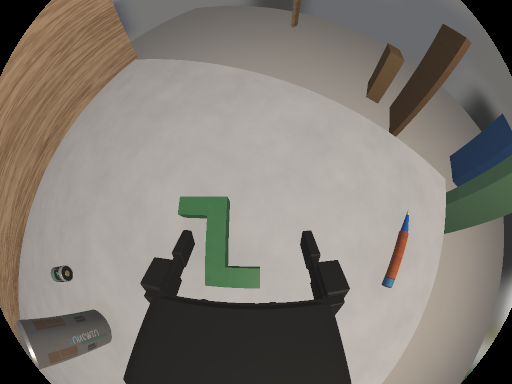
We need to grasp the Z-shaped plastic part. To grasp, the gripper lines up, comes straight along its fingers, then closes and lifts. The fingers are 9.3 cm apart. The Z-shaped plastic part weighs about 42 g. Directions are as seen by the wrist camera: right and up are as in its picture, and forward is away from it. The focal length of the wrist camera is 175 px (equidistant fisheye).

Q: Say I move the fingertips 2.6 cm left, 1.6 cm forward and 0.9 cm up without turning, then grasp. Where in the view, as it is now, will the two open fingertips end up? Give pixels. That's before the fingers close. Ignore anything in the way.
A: [175, 223] and [269, 225]

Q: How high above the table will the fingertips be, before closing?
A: 1.4 cm

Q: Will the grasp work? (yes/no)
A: yes
